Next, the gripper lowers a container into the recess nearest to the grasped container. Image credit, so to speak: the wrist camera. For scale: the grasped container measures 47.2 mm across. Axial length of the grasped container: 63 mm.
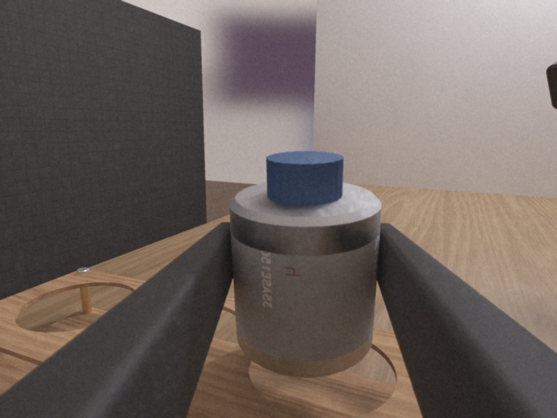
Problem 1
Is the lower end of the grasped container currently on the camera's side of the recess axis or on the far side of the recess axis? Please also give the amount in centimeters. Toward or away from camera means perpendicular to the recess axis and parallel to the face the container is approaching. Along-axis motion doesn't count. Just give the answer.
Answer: 0.14 cm to the far side
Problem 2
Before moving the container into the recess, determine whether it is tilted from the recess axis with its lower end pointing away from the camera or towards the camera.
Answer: Away
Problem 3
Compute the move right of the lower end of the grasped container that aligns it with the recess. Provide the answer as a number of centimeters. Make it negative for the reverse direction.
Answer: 0.64
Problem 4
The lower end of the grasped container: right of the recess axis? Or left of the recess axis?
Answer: Left
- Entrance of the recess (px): (321, 365)
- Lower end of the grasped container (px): (303, 334)
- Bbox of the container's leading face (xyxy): [243, 301, 366, 377]
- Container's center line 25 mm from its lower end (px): (304, 270)
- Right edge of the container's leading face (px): (365, 337)
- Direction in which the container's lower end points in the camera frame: [0.02, 0.95, 0.30]
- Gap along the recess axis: 1.09 cm
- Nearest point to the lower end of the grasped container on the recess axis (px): (322, 337)
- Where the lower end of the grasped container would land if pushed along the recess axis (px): (303, 361)
